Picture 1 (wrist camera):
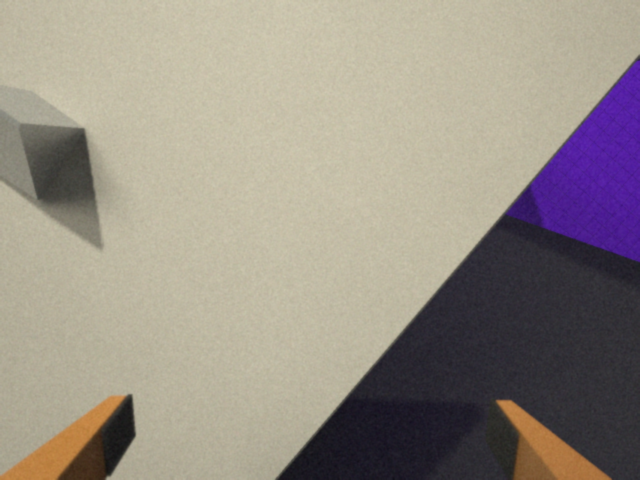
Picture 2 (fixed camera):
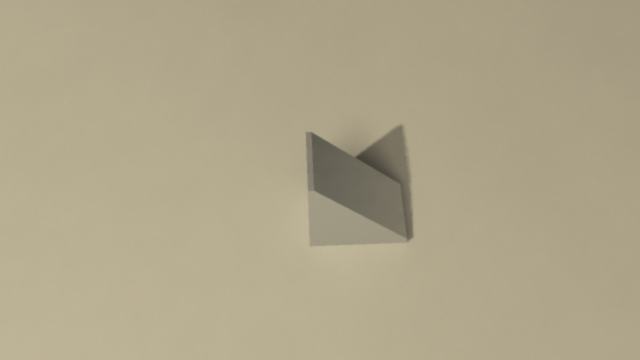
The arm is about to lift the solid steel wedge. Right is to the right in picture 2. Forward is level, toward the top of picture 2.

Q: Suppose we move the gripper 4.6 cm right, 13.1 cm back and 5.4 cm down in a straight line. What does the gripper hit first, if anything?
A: Nothing
